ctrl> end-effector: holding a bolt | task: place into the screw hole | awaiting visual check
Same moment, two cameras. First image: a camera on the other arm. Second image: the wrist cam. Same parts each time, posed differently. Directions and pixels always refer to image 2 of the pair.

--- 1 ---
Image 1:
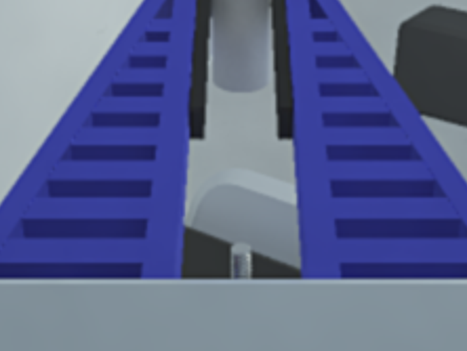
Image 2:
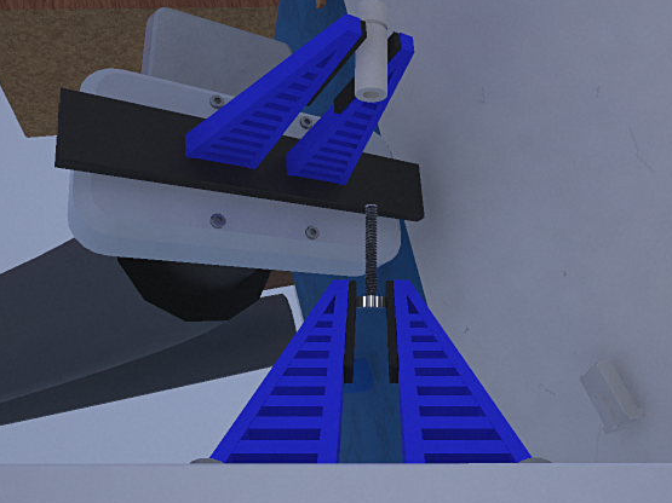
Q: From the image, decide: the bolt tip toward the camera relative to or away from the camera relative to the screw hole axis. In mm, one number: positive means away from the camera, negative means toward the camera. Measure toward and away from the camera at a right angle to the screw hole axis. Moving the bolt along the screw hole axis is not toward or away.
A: 0.0
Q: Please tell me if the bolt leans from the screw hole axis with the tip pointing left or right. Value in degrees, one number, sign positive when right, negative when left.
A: 0
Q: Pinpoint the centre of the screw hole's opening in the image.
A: (371, 94)
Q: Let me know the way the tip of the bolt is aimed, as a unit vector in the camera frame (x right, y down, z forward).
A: [0.00, -0.99, 0.14]
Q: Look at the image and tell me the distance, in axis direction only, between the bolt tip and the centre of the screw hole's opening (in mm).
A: 28.1 mm

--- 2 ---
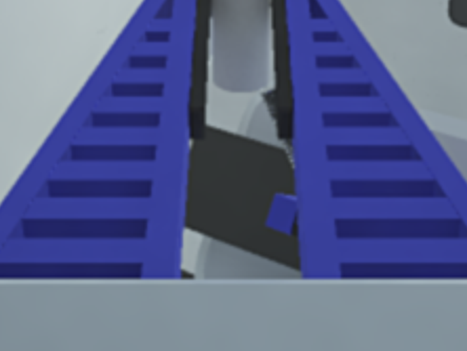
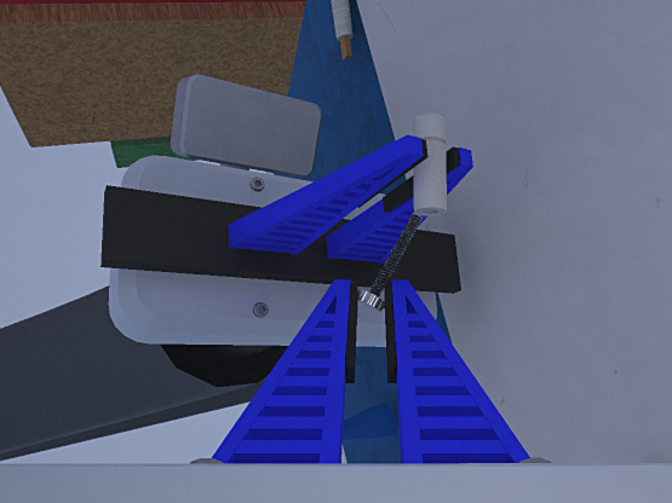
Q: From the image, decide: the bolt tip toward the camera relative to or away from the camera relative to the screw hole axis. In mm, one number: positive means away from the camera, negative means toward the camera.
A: -2.2
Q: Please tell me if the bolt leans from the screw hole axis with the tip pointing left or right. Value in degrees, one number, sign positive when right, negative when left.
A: 29
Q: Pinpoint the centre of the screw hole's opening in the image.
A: (430, 211)
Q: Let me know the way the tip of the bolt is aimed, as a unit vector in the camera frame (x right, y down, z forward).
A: [0.48, -0.87, 0.12]
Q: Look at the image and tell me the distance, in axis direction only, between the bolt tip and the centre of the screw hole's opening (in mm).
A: 1.4 mm

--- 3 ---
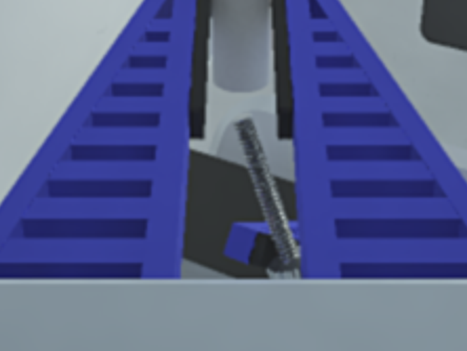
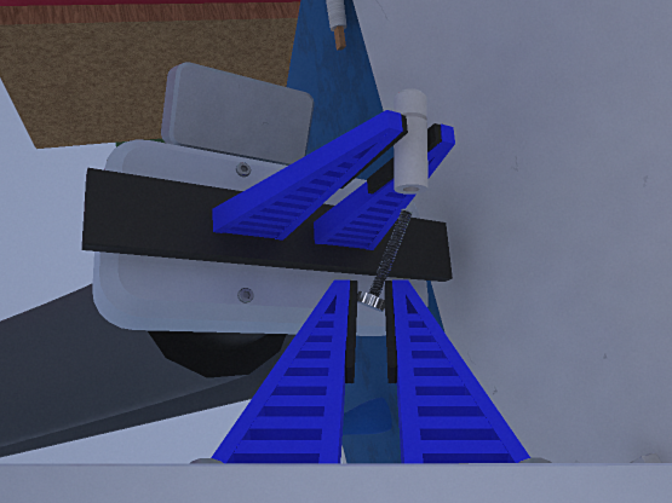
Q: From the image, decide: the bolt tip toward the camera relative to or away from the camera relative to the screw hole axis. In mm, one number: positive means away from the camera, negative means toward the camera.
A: 1.4
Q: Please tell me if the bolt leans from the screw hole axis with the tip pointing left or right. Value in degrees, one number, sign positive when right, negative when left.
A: 21
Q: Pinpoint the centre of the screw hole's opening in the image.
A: (411, 189)
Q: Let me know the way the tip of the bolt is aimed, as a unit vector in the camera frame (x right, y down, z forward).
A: [0.37, -0.92, 0.13]
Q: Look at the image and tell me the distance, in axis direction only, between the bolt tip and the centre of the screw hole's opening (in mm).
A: 5.0 mm

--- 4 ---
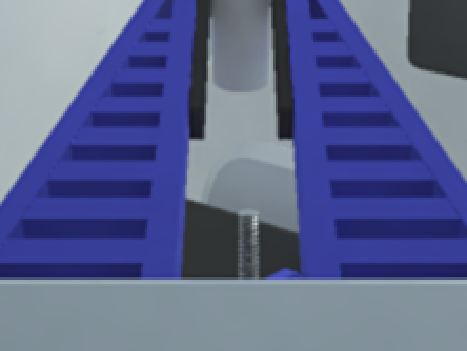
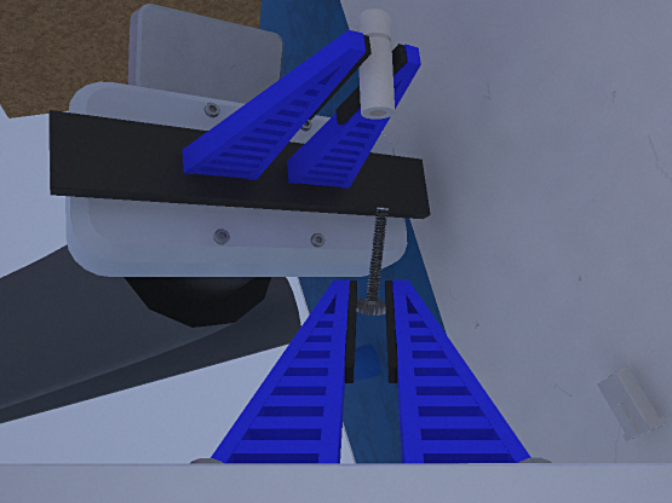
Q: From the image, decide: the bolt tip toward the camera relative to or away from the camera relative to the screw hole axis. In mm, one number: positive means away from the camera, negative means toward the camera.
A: -2.0
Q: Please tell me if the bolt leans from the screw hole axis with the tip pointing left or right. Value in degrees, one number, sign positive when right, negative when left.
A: 9
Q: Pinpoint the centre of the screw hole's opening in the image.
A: (378, 113)
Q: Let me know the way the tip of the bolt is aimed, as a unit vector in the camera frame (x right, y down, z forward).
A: [0.11, -0.98, -0.18]
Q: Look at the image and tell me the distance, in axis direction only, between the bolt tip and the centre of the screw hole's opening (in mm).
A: 23.0 mm

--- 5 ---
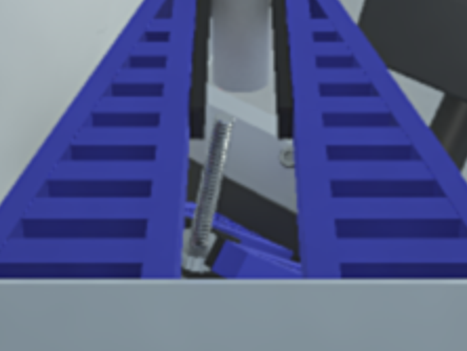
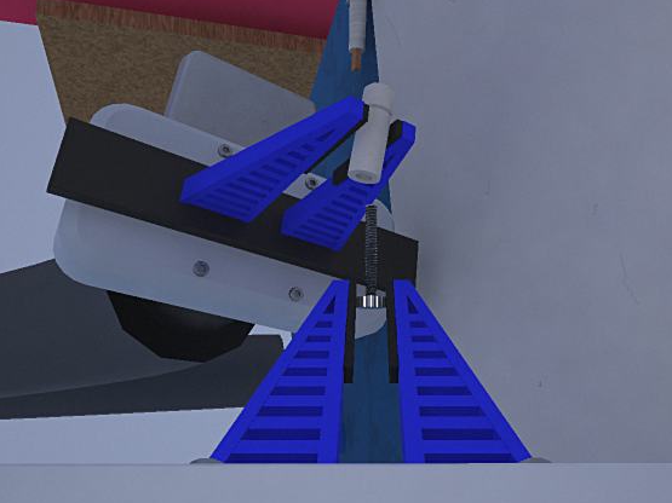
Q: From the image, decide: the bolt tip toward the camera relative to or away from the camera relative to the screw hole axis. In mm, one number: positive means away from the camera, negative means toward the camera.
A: -0.6
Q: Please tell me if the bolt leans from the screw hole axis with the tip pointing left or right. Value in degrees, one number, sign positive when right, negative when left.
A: -10
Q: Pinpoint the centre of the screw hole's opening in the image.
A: (363, 177)
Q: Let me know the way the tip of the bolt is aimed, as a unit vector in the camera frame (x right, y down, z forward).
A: [0.00, -0.99, 0.14]
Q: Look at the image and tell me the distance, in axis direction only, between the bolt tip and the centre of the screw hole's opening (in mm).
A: 7.1 mm
